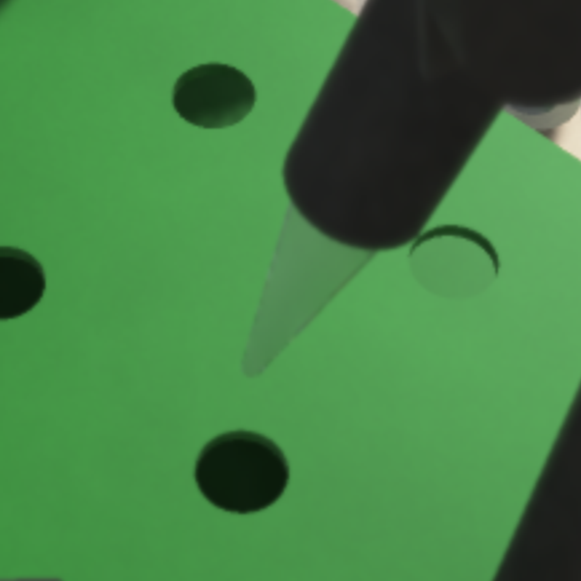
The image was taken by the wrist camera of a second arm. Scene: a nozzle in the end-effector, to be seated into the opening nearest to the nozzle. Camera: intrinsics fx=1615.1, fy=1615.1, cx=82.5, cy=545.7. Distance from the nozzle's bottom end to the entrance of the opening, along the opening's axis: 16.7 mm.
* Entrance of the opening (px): (241, 471)
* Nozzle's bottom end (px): (250, 369)
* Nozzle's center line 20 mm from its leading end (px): (349, 199)
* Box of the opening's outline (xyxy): [194, 430, 288, 513]
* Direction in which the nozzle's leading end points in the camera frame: [-0.25, 0.47, 0.85]
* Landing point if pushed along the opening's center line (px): (241, 470)
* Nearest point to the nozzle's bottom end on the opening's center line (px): (250, 370)
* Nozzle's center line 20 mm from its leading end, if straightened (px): (264, 210)
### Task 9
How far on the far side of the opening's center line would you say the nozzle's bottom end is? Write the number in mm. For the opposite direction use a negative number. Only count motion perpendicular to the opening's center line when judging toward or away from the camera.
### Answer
0
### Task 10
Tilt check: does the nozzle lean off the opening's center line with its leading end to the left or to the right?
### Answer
Left
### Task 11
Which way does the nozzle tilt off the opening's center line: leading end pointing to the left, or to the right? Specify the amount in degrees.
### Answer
16 degrees left
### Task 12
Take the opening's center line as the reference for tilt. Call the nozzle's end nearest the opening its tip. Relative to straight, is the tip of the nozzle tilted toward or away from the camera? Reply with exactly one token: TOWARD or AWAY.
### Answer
TOWARD
